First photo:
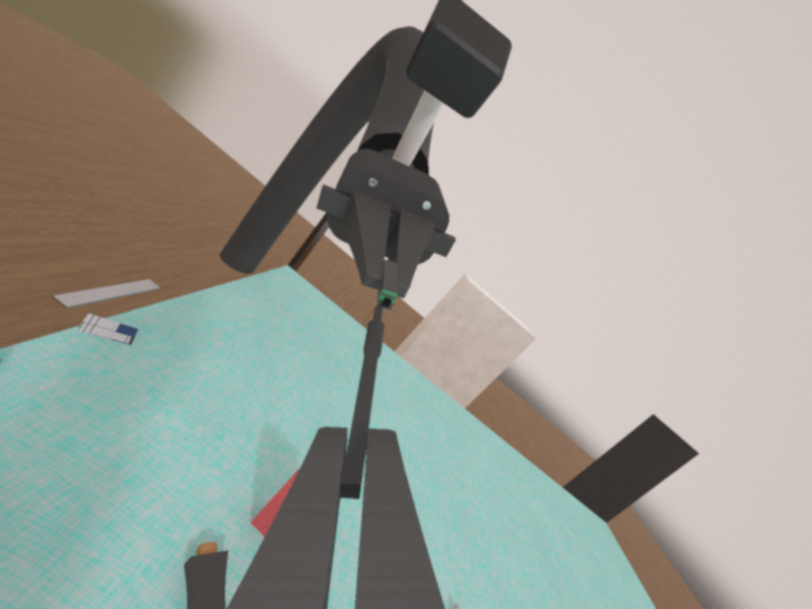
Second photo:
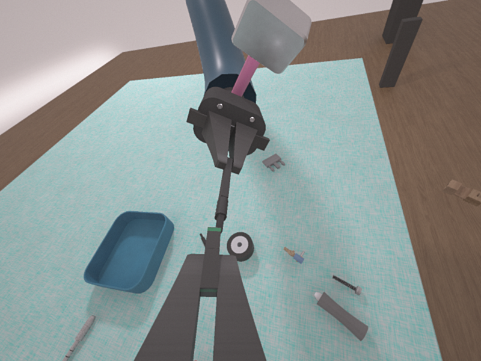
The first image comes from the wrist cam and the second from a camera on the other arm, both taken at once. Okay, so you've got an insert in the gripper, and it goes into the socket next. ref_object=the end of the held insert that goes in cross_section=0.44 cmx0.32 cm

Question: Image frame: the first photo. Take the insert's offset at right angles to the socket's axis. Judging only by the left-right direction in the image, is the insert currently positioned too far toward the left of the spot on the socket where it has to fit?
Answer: Yes

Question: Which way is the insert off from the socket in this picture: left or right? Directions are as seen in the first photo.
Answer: left

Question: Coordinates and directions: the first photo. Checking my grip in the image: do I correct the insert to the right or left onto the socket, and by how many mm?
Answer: Right, 3.1 mm

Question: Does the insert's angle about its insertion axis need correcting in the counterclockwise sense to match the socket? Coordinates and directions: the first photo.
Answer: No.

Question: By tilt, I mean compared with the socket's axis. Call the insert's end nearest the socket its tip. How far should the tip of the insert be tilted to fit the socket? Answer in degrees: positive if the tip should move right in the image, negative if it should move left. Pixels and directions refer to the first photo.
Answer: -3°

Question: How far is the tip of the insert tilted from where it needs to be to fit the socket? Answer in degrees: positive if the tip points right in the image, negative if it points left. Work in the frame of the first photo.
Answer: +3°

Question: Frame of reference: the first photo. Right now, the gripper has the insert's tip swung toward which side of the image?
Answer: Right

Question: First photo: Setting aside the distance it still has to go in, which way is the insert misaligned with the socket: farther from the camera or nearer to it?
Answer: Farther
